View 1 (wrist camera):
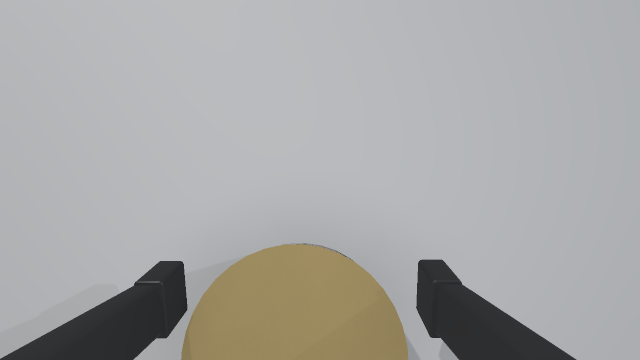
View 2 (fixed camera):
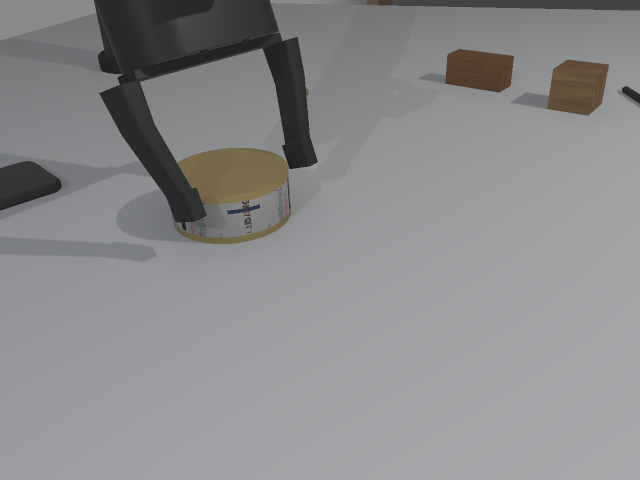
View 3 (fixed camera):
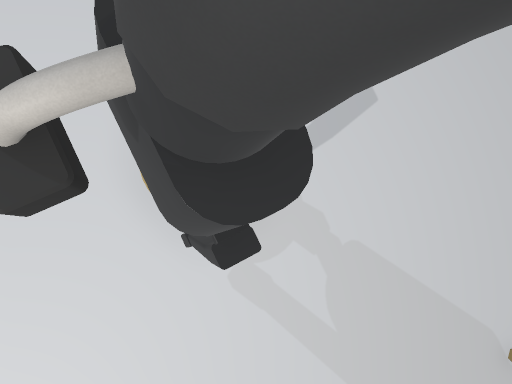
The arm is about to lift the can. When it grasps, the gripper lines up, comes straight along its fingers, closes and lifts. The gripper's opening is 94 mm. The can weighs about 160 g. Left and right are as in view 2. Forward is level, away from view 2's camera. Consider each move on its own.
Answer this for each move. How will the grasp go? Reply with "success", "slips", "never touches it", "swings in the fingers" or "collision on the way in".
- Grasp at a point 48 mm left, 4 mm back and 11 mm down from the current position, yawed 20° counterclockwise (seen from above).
collision on the way in
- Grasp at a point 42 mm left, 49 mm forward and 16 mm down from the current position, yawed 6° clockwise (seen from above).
slips
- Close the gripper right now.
success
